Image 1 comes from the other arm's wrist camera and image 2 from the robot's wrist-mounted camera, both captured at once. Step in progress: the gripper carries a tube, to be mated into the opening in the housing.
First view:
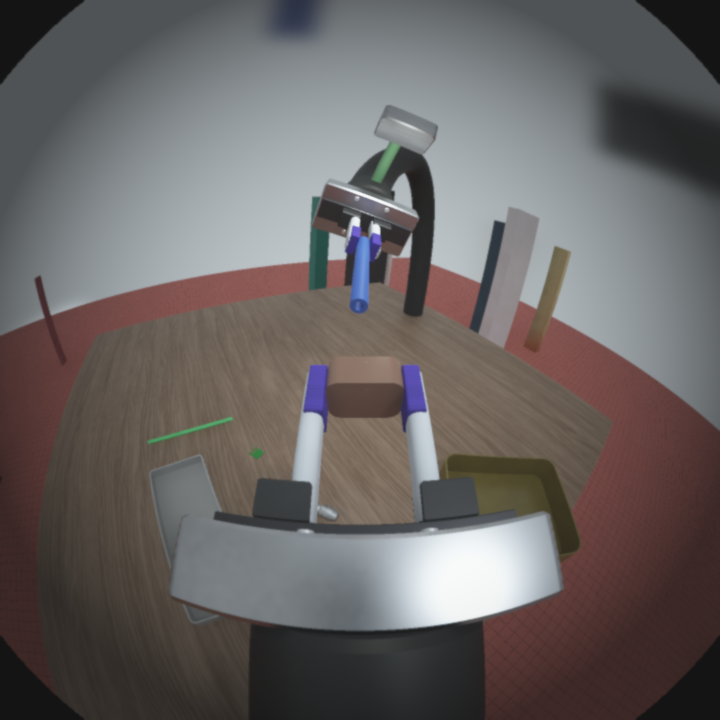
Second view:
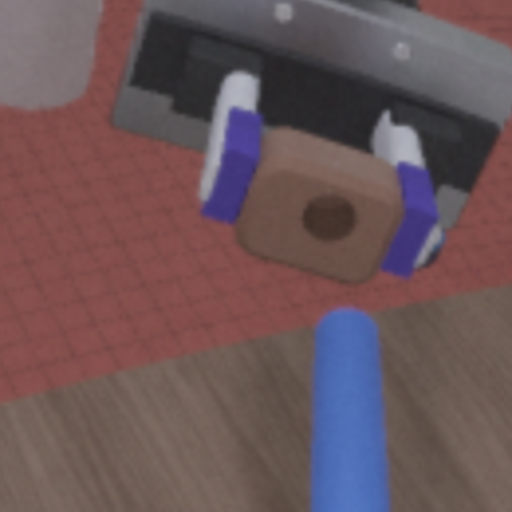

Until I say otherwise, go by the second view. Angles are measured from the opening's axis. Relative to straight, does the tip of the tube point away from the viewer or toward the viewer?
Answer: away
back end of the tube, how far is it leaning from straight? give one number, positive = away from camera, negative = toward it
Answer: -2.6°
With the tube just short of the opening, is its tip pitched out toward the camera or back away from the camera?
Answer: Back away from the camera
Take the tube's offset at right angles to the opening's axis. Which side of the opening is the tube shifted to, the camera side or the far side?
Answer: The camera side, 1.1 mm.
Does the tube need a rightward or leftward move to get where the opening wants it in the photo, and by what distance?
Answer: Leftward, 2.1 mm
